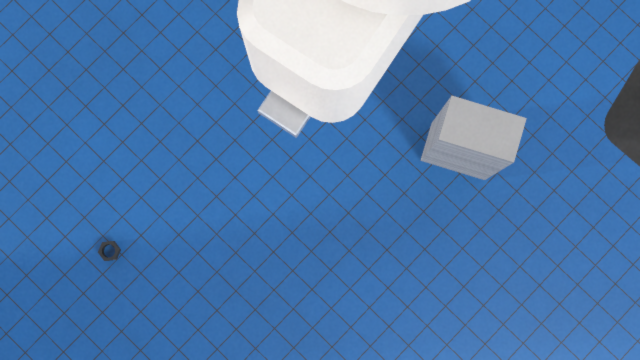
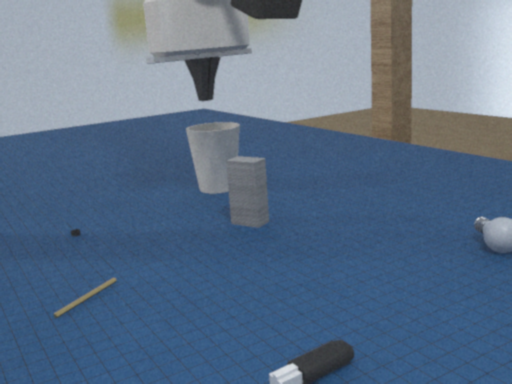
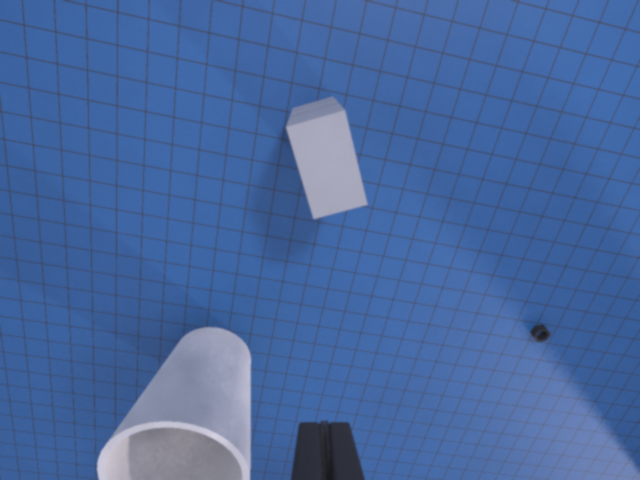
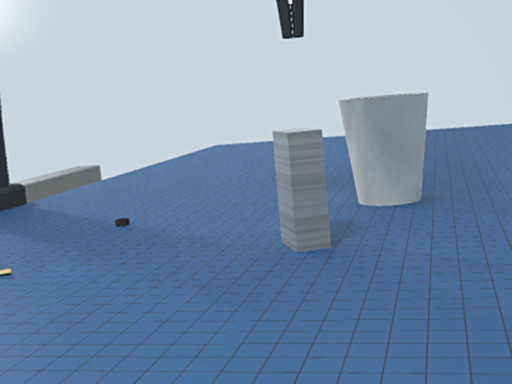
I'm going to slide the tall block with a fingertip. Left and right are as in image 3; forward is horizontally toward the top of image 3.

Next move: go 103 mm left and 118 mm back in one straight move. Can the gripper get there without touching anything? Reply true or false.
true
